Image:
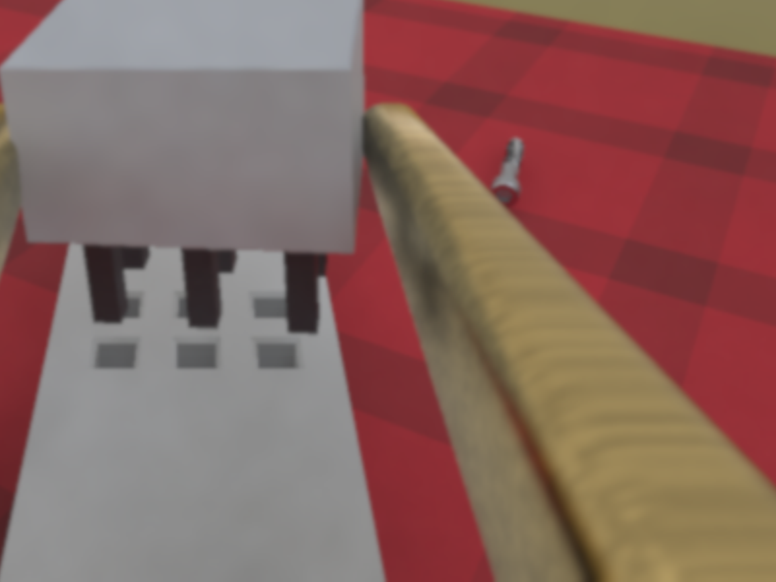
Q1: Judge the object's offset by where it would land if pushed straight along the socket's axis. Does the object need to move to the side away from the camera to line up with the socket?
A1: Yes
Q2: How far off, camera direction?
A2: 20.2 mm too close to the camera.
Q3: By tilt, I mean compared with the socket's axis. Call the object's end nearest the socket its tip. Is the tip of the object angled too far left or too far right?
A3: Too far right
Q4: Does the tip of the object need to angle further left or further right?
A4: Further left
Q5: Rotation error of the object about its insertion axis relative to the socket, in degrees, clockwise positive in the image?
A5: +10.7
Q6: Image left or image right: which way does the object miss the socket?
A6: Image right
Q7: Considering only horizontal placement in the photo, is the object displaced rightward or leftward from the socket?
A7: It's displaced rightward.
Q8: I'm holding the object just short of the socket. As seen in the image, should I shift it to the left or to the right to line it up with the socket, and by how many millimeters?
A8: To the left, 2.4 mm
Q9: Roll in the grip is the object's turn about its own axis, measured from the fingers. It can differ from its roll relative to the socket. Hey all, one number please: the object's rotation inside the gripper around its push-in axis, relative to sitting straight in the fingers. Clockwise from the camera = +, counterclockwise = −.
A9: 10.7°
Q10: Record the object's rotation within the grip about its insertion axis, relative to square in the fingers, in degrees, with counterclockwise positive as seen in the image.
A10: -10.7°
